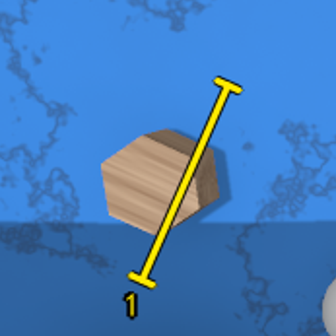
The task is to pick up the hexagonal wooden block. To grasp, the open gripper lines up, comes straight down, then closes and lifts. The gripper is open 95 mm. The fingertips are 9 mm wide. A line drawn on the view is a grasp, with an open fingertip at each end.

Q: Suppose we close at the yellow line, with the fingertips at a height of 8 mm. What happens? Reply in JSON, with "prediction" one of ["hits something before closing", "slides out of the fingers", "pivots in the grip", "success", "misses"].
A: {"prediction": "success"}
